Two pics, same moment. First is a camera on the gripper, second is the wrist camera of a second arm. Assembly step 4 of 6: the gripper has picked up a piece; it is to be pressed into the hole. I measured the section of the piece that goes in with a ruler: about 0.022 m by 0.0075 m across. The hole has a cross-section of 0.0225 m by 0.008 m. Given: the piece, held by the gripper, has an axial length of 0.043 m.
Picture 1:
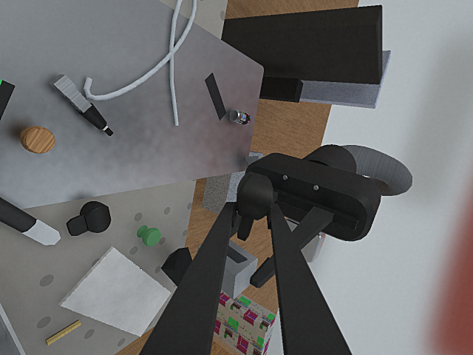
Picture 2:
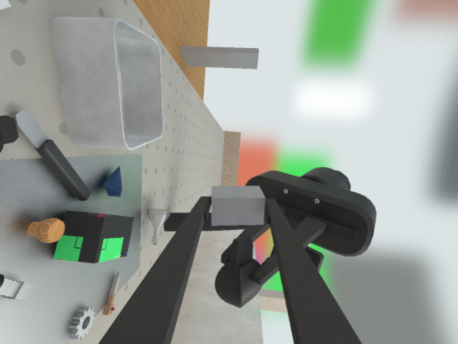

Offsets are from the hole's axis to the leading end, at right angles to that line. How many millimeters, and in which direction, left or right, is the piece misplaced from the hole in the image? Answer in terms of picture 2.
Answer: 1.4 mm, right
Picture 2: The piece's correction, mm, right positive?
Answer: -1.4 mm
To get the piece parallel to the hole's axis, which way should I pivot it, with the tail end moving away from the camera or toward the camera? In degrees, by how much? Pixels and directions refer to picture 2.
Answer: 19.8° away
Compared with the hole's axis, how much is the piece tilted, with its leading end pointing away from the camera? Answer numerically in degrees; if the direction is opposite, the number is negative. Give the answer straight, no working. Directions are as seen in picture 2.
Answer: 19.8
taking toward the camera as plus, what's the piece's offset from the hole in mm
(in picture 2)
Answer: +7.5 mm
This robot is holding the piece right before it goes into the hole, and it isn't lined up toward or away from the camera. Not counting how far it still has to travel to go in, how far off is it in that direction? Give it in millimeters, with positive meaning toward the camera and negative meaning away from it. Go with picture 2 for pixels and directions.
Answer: +7.5 mm
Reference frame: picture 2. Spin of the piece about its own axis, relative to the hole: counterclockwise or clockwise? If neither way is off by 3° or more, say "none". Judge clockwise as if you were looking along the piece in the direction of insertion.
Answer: Clockwise
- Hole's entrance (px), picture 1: (231, 253)
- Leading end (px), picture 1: (241, 235)
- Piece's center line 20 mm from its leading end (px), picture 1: (249, 208)
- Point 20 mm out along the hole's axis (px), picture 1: (233, 229)
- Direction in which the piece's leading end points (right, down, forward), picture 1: [-0.28, 0.95, 0.14]
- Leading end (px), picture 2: (241, 237)
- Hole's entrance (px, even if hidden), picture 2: (240, 218)
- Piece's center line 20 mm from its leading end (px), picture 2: (241, 266)
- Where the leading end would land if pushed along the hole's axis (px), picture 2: (242, 223)
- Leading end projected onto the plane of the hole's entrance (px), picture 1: (239, 248)
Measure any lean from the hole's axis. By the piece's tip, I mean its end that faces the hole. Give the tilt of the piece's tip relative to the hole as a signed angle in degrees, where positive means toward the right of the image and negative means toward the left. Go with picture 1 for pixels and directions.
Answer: -11.1°
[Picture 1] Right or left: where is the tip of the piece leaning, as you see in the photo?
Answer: left
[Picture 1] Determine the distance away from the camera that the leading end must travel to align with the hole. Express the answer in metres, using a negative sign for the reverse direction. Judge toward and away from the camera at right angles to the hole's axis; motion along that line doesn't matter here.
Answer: -0.0056
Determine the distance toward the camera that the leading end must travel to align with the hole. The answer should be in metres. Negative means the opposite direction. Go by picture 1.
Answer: 0.0056
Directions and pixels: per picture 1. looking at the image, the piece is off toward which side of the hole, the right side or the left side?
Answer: the right side
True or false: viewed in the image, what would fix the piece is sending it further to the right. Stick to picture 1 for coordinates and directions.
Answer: False
